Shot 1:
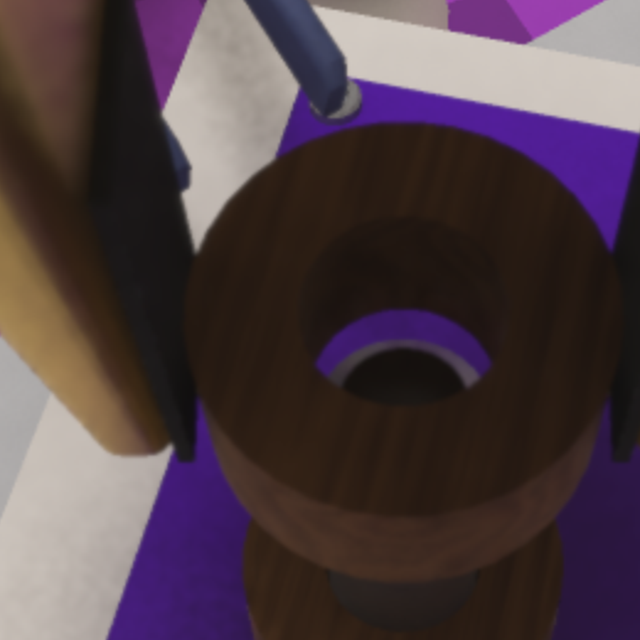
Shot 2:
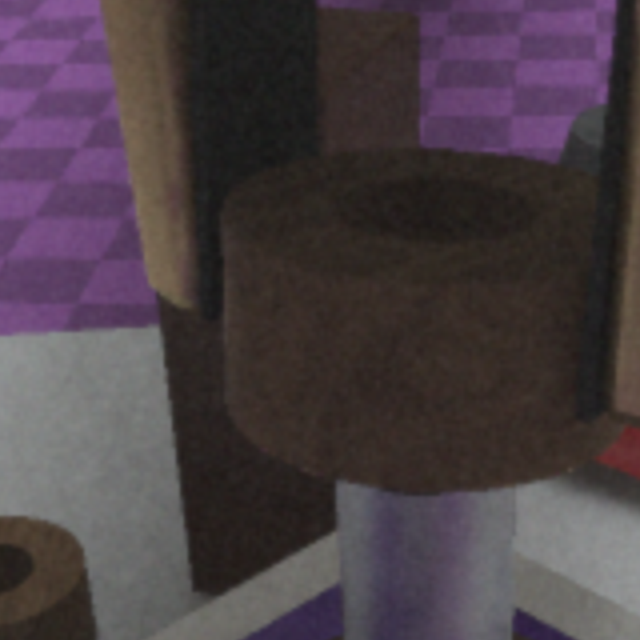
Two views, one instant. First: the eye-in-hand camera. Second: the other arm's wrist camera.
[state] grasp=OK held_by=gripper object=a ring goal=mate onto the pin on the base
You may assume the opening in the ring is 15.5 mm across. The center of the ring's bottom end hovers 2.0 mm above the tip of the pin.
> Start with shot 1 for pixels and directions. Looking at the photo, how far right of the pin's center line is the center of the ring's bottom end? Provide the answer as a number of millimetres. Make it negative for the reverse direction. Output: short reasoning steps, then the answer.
Leading end at (403, 394), pin at (403, 403)
Gap along the axis ≈ 2.0 mm
Pushed straight on, it lands at (403, 406)
Its miss has a component of 0.1 px left
Scale that way ≈ 12.08 px/mm
Offset = 0.1 / 12.08 = 0.0 mm
Final answer: 0.0

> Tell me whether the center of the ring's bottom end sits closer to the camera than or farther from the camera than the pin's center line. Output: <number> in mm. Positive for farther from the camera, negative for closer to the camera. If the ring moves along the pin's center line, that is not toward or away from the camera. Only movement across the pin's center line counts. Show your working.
Shot 1: leading end at (403, 394), pin at (403, 403)
Shot 2: leading end at (426, 401), pin at (424, 424)
Let g be the gap along the axis, d the offset away from shot 1's camera, and s the offset to the right in shot 1
s ≈ 0.0 mm
In shot 1 it looks 0.8 mm out along the axis: 0.48 g + 0.87 d = 0.8
In shot 2 it looks 1.8 mm out along the axis: 0.86 g - 0.43 d + 0.26 s = 1.8
Solving: g = 2.0 mm, d = -0.2 mm
Final answer: -0.2

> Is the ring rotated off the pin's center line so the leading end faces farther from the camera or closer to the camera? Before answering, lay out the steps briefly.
If it were straight, the ring would be seen about 29° from end-on
It's seen about 23° from end-on
Its upper end leans 29 - 23 = 6° closer to the camera, so its leading end points farther from the camera
Final answer: Farther
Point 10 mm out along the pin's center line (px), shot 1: (404, 341)
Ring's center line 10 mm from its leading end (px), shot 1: (403, 342)
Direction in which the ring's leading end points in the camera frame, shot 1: [0.00, 0.39, 0.92]
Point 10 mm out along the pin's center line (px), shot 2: (423, 312)
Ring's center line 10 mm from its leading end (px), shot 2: (431, 283)
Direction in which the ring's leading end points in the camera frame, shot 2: [-0.01, 0.85, 0.52]
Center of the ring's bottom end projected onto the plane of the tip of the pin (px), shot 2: (426, 423)

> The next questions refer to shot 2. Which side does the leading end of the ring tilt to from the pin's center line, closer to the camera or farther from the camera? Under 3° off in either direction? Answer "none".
Closer

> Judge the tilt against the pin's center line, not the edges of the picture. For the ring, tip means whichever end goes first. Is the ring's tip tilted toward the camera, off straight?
Yes.

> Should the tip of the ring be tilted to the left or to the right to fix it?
The tip should be tilted to the right.
